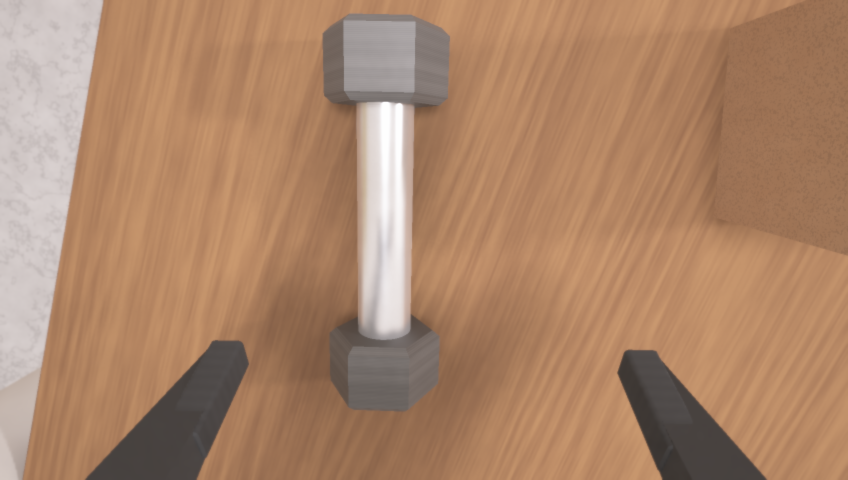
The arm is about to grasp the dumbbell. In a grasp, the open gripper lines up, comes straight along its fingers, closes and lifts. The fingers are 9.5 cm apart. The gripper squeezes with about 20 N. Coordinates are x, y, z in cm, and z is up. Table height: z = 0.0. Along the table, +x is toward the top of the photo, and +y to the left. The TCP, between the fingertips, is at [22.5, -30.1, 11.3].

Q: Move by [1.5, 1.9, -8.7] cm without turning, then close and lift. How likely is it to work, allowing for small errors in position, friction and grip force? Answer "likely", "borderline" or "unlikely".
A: borderline

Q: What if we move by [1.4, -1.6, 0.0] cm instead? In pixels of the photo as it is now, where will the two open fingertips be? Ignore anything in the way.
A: [307, 302] and [692, 311]

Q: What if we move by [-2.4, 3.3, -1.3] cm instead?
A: [160, 405] and [479, 414]

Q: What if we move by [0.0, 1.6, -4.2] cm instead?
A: [250, 296] and [524, 302]
